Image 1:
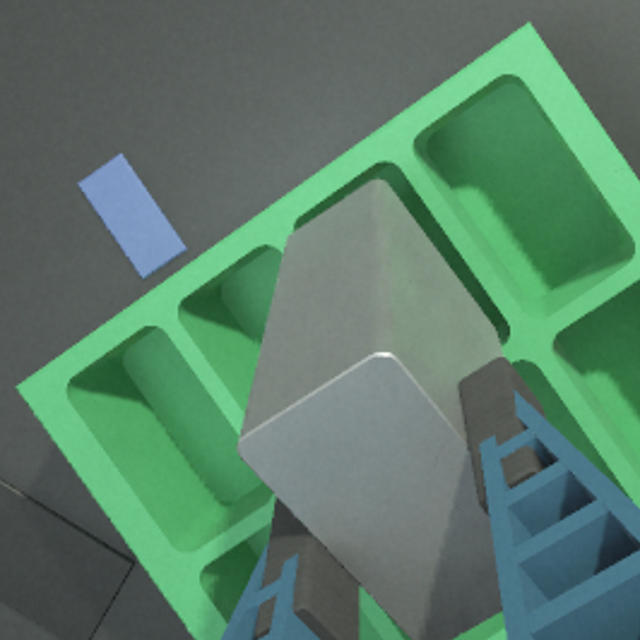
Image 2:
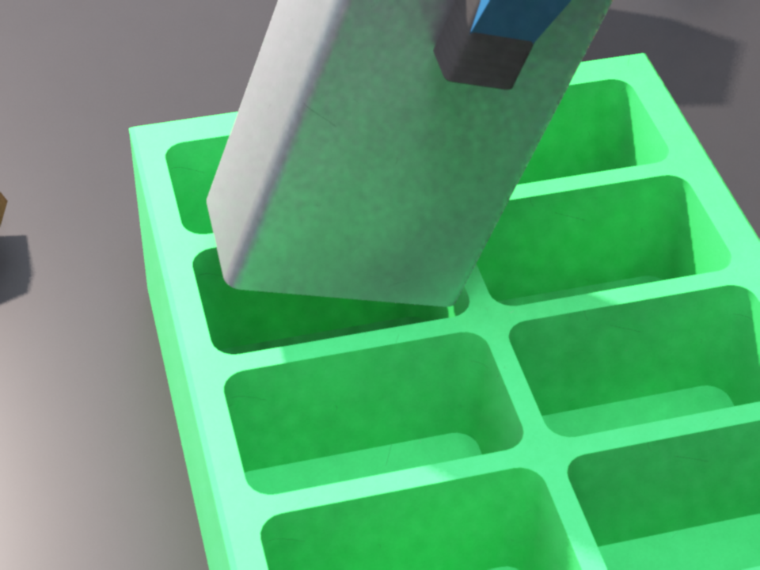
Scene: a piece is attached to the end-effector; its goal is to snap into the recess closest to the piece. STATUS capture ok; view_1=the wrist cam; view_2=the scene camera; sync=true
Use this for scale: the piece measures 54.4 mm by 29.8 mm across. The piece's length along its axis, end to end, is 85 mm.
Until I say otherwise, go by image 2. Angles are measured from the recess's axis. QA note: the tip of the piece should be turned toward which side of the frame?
Right
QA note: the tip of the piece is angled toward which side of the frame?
Left
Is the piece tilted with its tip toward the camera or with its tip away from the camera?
It's tilted 3° with its tip toward the camera.
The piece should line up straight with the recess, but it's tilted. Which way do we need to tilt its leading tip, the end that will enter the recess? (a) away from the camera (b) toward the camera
a
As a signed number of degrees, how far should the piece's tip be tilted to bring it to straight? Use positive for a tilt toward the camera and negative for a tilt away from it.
-3°
